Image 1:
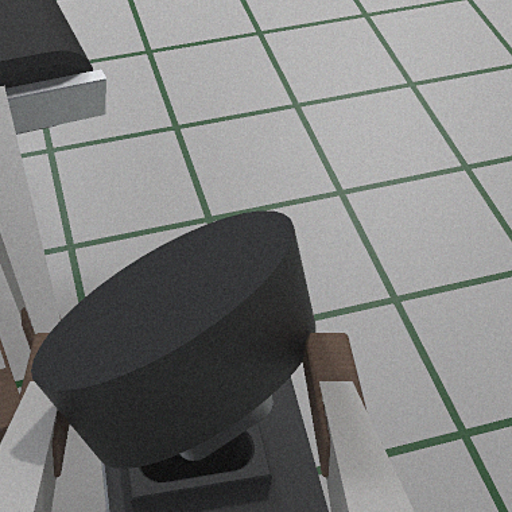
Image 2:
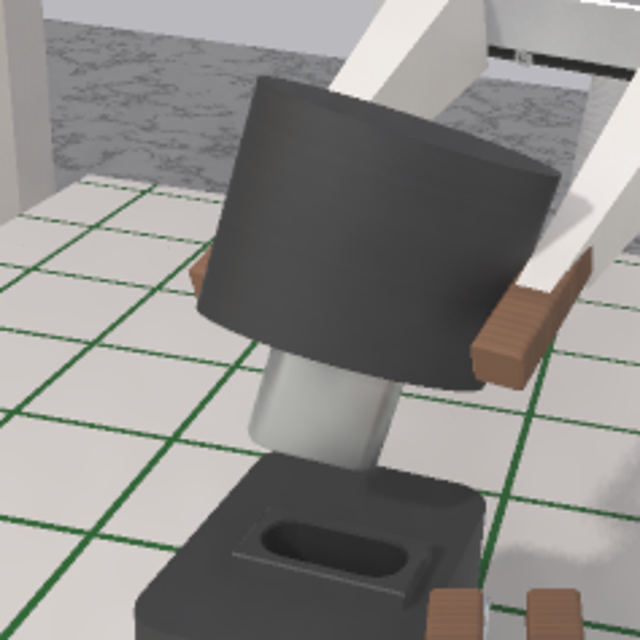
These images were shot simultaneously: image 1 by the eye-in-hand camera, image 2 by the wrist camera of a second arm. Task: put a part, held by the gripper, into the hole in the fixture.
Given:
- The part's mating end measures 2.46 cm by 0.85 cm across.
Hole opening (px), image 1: (196, 453)
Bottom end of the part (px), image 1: (225, 423)
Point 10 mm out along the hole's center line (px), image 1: (195, 431)
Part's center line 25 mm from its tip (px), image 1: (204, 380)
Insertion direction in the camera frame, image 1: [0.01, 0.74, 0.68]
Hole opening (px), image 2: (334, 546)
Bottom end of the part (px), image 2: (312, 449)
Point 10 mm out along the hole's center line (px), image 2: (336, 501)
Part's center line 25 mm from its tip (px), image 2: (350, 327)
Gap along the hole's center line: 17.6 mm
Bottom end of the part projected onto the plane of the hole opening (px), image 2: (309, 529)
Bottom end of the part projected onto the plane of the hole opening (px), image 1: (224, 462)
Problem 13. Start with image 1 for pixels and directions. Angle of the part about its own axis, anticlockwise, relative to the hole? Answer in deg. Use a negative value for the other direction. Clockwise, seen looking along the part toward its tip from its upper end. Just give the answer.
19
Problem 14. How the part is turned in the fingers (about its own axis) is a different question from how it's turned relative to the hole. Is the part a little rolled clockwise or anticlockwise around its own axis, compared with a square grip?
Anticlockwise
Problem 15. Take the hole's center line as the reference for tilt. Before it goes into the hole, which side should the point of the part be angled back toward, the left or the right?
It should be angled back toward the left.
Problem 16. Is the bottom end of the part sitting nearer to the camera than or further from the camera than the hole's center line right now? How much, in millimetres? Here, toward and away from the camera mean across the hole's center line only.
2.2 mm nearer
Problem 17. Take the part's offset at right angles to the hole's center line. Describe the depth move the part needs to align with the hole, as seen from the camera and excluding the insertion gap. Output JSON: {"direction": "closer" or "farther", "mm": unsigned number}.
{"direction": "farther", "mm": 2.2}
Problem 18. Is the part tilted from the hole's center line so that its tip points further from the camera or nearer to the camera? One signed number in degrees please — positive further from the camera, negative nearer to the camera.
10
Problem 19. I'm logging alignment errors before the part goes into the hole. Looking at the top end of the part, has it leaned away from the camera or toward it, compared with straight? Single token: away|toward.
toward
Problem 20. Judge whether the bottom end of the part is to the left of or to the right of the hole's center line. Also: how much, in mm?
6.8 mm right
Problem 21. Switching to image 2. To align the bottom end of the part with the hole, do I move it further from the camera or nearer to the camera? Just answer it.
Nearer
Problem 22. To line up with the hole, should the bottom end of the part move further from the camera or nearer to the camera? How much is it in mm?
5.4 mm nearer
